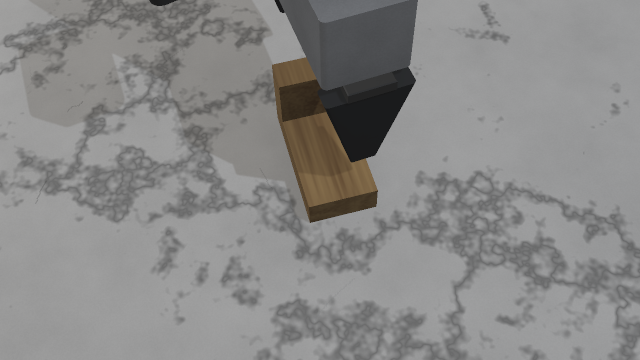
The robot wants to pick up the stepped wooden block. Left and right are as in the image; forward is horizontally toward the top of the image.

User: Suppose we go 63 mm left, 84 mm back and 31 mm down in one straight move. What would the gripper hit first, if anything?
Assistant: Nothing
